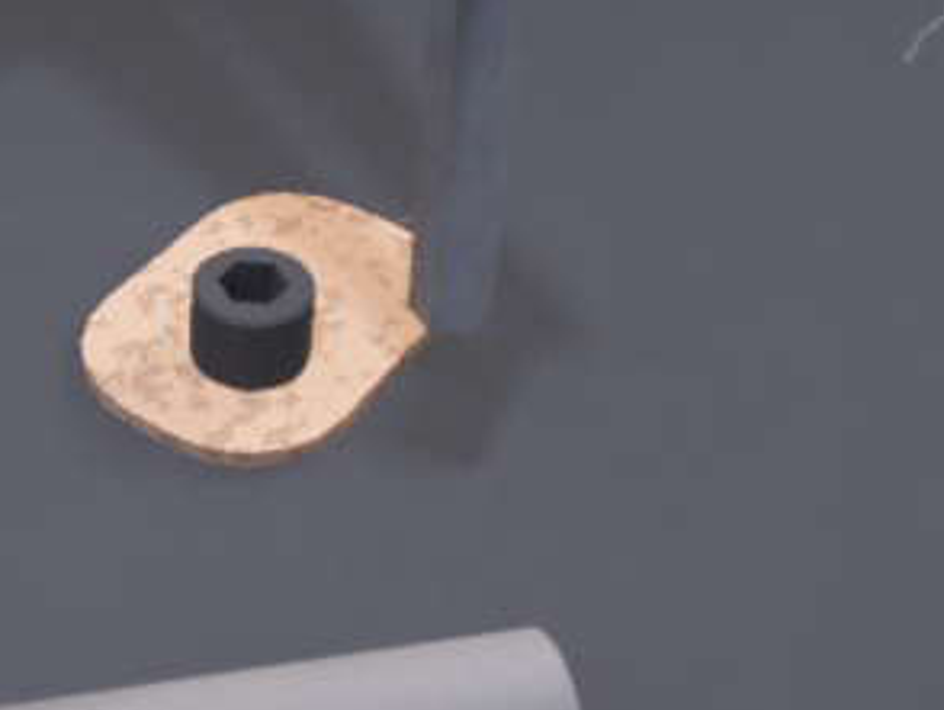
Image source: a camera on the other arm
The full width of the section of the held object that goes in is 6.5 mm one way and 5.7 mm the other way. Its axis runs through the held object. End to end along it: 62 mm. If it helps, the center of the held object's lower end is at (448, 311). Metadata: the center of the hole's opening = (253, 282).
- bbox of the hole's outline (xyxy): [218, 261, 288, 304]
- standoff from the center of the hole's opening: 14 mm
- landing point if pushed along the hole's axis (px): (428, 432)
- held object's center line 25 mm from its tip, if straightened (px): (495, 38)
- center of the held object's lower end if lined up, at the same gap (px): (260, 166)
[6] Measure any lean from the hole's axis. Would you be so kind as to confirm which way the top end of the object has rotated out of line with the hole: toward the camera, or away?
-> Toward
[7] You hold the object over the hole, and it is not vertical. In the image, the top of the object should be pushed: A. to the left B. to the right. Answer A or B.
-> B
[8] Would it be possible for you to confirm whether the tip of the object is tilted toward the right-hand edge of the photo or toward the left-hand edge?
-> It is tilted toward the right-hand edge.
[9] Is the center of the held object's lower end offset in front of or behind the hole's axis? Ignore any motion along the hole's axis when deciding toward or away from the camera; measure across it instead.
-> in front
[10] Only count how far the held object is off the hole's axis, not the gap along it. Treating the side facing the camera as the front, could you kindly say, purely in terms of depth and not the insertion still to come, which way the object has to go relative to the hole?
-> Toward the back
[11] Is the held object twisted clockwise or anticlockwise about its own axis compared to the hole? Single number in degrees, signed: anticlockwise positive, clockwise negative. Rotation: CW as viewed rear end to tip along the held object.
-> 0
